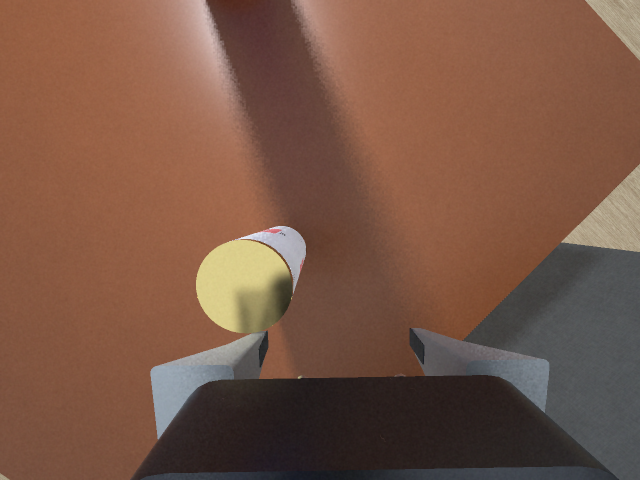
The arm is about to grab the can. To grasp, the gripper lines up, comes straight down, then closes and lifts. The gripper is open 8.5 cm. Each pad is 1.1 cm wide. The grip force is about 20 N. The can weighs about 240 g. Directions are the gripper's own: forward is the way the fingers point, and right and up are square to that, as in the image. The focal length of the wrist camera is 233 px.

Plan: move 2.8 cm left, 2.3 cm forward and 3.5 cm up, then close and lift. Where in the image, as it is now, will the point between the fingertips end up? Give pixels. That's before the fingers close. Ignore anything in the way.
(294, 272)

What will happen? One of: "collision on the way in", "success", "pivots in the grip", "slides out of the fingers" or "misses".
collision on the way in
